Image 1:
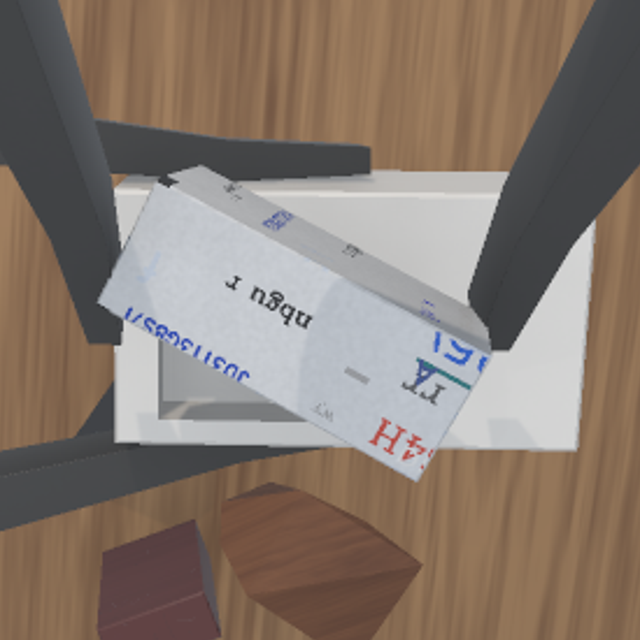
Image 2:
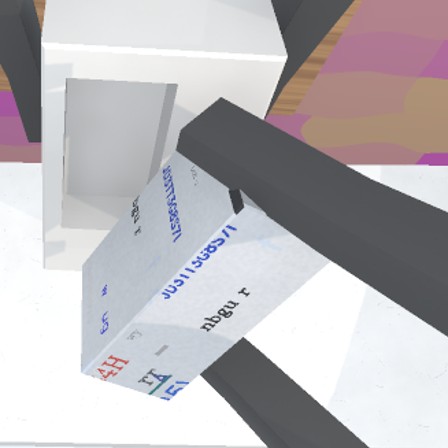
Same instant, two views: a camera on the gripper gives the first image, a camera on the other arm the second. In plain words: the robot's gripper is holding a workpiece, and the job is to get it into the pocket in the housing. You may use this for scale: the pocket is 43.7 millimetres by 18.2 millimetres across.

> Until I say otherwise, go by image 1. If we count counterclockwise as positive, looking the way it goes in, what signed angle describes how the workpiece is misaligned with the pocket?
-26°
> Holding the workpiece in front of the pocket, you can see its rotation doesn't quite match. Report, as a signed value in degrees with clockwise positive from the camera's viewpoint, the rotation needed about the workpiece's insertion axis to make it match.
-26 degrees
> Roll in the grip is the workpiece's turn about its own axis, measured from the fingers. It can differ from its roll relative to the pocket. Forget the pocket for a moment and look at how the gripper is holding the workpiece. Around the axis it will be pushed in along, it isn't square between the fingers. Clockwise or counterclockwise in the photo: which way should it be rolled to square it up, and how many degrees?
counterclockwise, 26 degrees
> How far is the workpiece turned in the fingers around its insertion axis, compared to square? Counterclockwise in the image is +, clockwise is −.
-26°
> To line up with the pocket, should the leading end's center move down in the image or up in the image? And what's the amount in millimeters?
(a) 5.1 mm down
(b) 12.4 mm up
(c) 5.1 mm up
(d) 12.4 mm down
d
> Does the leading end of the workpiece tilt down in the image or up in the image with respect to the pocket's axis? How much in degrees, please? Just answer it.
down, 1°
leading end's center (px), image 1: (311, 293)
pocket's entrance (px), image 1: (307, 363)
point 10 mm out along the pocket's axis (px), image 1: (312, 382)
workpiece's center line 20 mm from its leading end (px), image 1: (289, 324)
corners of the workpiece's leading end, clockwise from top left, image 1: (202, 165), (485, 314), (421, 421), (149, 272)
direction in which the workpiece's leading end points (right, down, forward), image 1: [0.22, -0.17, 0.96]
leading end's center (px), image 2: (181, 208)
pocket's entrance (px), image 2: (111, 166)
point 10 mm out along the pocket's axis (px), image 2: (111, 210)
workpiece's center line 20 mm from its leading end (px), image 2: (197, 301)
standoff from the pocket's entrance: 9.2 mm
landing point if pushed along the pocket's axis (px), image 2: (177, 168)
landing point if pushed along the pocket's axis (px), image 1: (306, 280)
